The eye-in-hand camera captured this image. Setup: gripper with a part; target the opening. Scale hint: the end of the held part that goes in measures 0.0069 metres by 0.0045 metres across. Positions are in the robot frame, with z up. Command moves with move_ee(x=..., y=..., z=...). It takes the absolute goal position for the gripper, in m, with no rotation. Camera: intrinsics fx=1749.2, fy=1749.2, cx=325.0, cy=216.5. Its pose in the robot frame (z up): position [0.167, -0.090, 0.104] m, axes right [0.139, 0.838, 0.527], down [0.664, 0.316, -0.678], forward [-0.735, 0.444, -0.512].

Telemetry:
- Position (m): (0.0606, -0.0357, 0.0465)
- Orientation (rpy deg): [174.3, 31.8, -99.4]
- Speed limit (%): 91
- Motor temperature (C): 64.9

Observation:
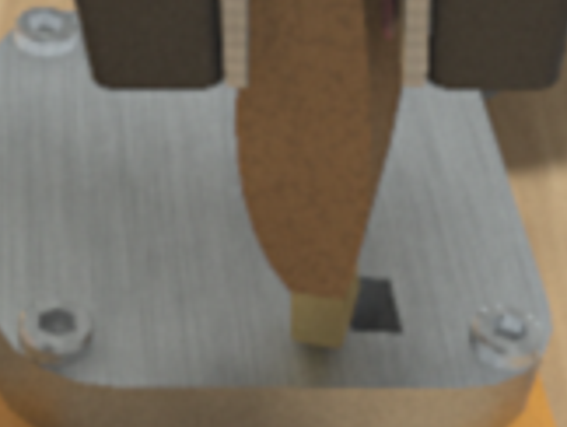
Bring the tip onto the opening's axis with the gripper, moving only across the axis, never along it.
move_ee(x=0.0581, y=-0.0314, z=0.0483)
